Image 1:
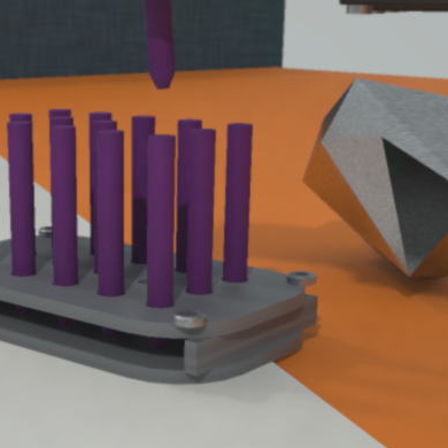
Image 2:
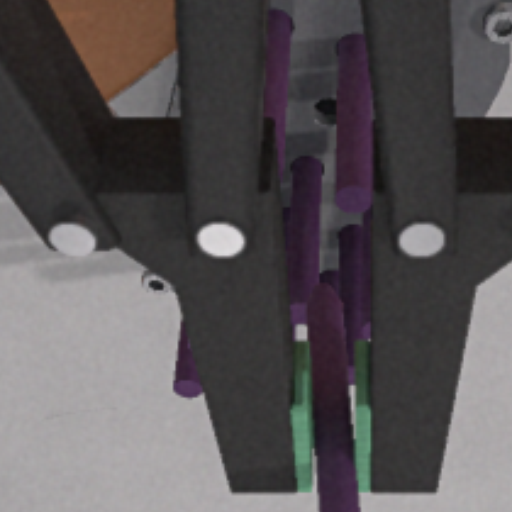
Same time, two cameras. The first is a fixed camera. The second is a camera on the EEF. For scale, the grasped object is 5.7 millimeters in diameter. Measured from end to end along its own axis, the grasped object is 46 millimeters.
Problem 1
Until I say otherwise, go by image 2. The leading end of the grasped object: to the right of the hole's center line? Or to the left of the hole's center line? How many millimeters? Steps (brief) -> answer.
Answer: Leading end at (322, 288), hole at (329, 112)
Gap along the axis ≈ 43.9 mm
Pushed straight in, it lands at (327, 101)
Its miss has a component of 2.3 px to the left
Scale that way ≈ 5.59 px/mm
Offset = 2.3 / 5.59 = 0.4 mm
So: left, 0.4 mm
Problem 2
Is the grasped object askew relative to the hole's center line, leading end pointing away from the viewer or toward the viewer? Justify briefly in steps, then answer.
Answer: If it were straight, the grasped object would be seen about 49° from end-on
It's seen about 52° from end-on
Its rear end leans 52 - 49 = 3° away from the viewer, so its leading end points toward the viewer
So: toward
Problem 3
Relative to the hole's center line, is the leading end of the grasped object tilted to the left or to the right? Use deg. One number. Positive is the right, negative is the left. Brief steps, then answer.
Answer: Leading end at (322, 288)
30 mm back along its center line: (335, 456)
If it were straight, that would be at (318, 450)
The difference has a component of 17.5 px to the right
At about 7.12 px/mm, that's 17.5 / 7.12 = 2.5 mm
Its rear end leans asin(2.5 / 30) = 5° that way, so its leading end points to the left
So: -5
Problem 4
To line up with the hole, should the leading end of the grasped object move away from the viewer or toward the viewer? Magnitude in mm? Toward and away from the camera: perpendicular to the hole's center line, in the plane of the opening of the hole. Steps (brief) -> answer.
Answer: Image 2: leading end at (322, 288), hole at (329, 112)
Image 1: leading end at (163, 88), hole at (150, 280)
Let g be the gap along the axis, d the offset away from image 2's camera, and s the offset to the right in image 2
s ≈ -0.4 mm
In image 2 it looks 26.1 mm out along the axis: 0.64 g + 0.77 d = 26.1
In image 1 it looks 42.4 mm out along the axis: 0.97 g + 0.1 d - 0.23 s = 42.4
Solving: g = 43.9 mm, d = -2.6 mm
So: away, 2.6 mm
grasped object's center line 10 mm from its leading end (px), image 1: (160, 41)
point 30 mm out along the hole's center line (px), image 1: (151, 151)
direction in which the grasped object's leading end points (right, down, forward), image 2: [-0.08, -0.86, 0.50]
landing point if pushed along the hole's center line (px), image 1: (161, 281)
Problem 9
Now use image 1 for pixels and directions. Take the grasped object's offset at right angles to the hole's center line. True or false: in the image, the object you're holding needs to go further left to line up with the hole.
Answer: True
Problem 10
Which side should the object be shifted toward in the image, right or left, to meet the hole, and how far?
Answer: Left, 2.4 mm
